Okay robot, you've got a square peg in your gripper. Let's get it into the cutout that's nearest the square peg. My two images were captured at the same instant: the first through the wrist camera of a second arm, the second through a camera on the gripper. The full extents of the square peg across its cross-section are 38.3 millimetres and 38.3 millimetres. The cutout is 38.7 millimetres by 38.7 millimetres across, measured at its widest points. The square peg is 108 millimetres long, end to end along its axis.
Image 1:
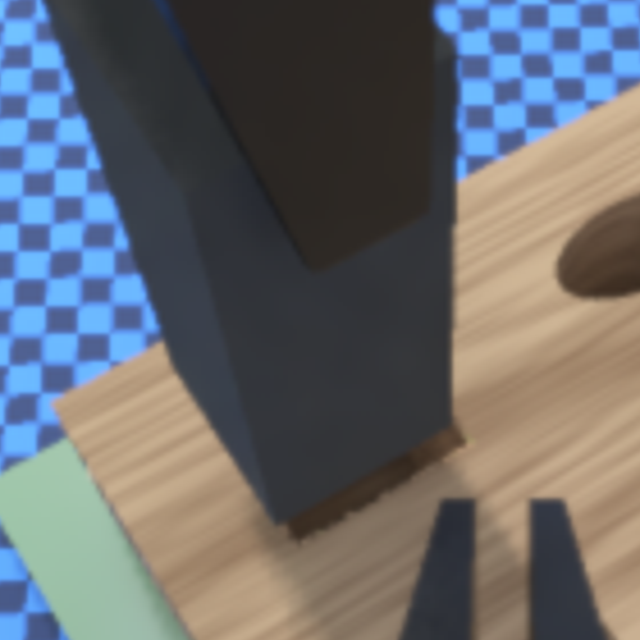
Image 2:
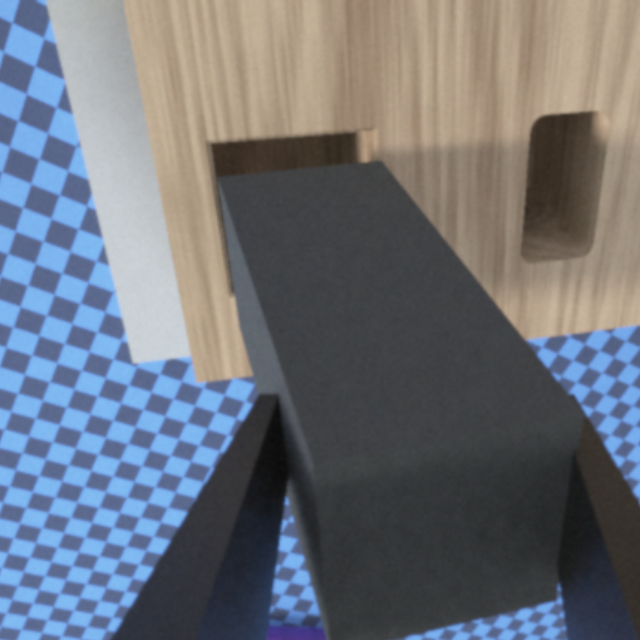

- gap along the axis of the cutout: 11 mm
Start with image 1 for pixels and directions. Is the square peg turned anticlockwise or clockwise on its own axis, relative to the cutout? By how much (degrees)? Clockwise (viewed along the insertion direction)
0 degrees
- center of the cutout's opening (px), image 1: (331, 415)
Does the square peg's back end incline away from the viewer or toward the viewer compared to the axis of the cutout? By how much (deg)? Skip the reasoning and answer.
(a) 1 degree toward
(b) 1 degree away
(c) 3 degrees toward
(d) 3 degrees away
c
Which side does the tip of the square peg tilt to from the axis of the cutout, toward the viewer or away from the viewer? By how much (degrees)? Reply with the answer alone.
3 degrees away
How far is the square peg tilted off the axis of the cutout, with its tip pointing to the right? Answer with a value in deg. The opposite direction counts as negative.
-1
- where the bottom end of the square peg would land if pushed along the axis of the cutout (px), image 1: (317, 424)
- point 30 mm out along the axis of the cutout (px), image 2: (318, 266)
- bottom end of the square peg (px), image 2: (307, 246)
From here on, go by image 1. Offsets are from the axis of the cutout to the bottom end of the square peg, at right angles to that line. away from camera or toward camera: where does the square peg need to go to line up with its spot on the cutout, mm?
away from camera, 1 mm
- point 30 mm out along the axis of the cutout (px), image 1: (316, 336)
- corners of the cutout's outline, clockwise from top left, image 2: (210, 144), (372, 131), (377, 277), (232, 294)
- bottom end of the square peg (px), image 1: (311, 396)
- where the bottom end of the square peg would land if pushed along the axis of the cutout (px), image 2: (301, 228)
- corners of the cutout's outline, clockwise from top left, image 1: (197, 389), (364, 297), (468, 441), (297, 541)
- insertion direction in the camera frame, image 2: [-0.24, -0.59, 0.77]
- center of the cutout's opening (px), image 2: (300, 215)
